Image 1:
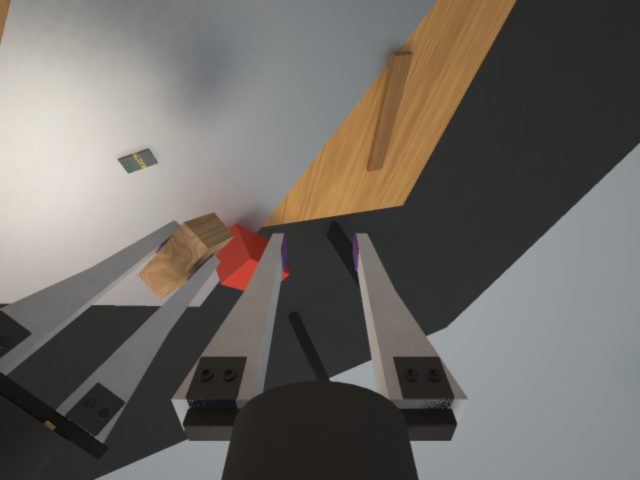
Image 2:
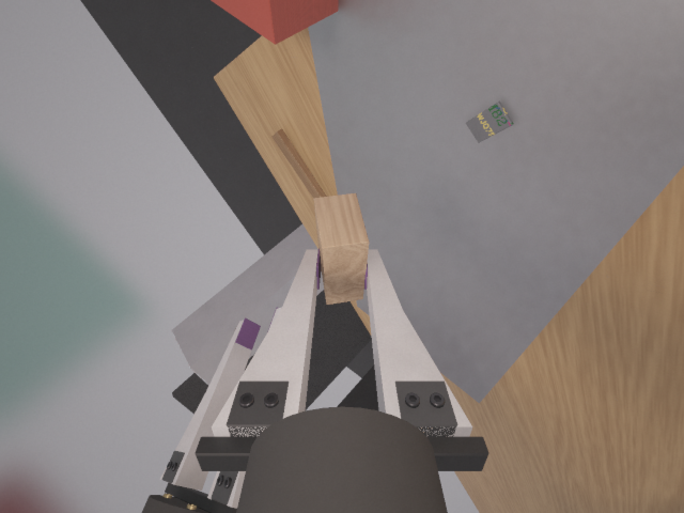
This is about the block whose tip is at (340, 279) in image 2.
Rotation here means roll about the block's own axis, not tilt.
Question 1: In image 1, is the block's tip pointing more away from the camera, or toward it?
Toward
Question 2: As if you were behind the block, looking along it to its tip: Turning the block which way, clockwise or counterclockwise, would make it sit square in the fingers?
Clockwise
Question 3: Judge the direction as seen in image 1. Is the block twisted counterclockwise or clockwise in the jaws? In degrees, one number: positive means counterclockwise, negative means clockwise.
-10
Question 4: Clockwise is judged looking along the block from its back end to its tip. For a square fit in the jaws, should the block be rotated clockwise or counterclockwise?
Clockwise
